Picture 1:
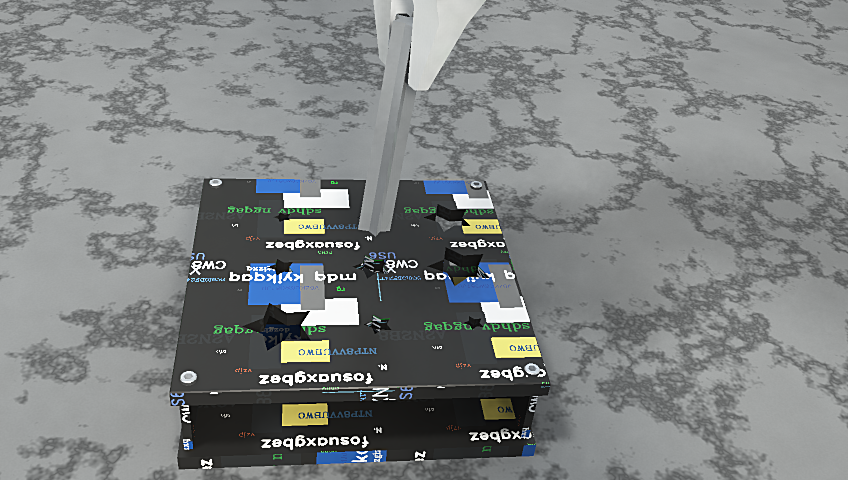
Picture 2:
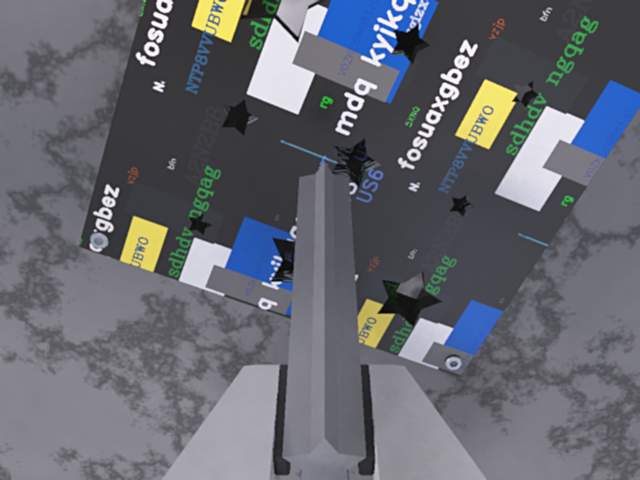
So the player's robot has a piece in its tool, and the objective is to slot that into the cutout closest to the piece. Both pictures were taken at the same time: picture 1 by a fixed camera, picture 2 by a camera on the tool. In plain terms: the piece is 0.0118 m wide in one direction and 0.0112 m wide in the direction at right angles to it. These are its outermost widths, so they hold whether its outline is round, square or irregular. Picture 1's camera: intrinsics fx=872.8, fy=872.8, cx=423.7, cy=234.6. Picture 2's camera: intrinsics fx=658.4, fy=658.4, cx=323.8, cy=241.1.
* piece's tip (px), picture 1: [373, 227]
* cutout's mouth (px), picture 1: [372, 266]
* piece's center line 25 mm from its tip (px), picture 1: [383, 167]
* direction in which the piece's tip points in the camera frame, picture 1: [-0.18, 0.84, 0.52]
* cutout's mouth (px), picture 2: [353, 162]
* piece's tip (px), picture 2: [324, 184]
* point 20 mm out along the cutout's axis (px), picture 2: [355, 193]
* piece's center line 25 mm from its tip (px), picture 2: [324, 245]
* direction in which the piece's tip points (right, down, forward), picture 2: [0.00, -0.59, 0.81]
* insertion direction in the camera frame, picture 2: [0.01, -0.49, 0.87]
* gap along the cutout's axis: 25 mm
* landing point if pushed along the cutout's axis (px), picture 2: [325, 146]
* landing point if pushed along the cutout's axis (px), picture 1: [369, 281]
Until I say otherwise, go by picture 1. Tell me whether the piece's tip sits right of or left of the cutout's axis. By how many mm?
left, 1 mm
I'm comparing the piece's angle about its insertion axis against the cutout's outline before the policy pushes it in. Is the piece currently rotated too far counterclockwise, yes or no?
Yes.
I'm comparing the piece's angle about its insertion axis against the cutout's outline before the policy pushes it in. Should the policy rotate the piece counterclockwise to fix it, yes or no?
No.
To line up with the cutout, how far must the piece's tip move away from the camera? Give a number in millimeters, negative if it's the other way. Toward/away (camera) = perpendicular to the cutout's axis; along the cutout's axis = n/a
9
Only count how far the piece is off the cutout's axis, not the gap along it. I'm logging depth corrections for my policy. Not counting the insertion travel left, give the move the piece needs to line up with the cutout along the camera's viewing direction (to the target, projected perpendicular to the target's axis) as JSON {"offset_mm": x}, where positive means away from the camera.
{"offset_mm": 9}
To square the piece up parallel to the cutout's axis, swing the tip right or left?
right
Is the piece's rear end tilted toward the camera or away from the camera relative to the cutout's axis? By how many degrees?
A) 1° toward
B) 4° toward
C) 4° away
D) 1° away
C
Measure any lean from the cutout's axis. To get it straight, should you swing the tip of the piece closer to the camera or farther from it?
farther
